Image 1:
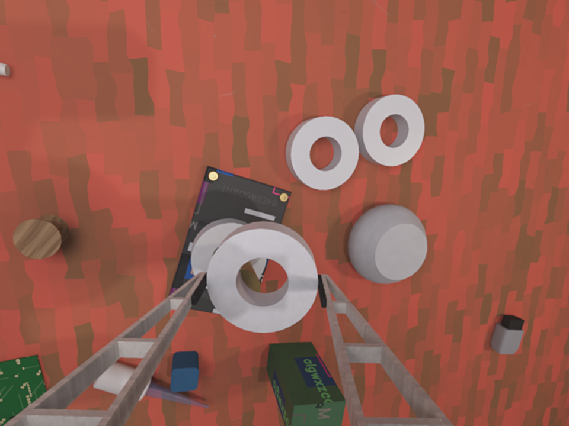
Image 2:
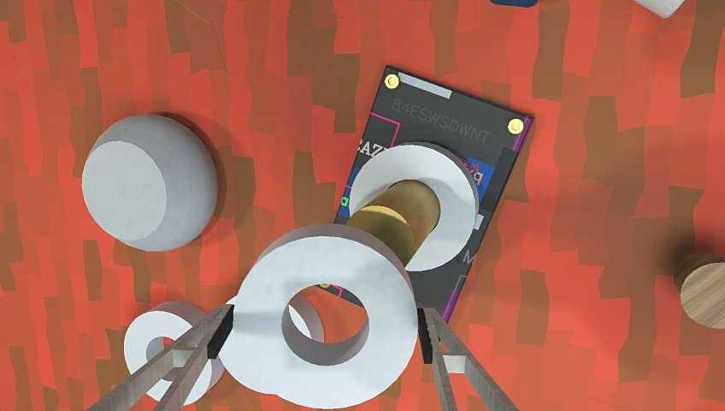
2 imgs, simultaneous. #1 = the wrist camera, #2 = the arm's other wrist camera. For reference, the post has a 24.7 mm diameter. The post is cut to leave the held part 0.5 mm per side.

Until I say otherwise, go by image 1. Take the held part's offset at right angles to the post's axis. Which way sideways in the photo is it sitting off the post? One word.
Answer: right

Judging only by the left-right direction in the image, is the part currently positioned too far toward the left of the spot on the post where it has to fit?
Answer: No

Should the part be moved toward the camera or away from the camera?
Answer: away from the camera

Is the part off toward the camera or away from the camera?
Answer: toward the camera

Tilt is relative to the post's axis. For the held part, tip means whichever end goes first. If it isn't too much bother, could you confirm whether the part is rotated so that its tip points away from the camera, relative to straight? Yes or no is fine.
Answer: Yes

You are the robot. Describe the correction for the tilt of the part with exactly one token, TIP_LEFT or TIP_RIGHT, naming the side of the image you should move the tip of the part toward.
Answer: TIP_LEFT

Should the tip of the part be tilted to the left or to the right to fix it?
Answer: The tip should be tilted to the left.

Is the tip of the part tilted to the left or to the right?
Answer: The tip is tilted to the right.
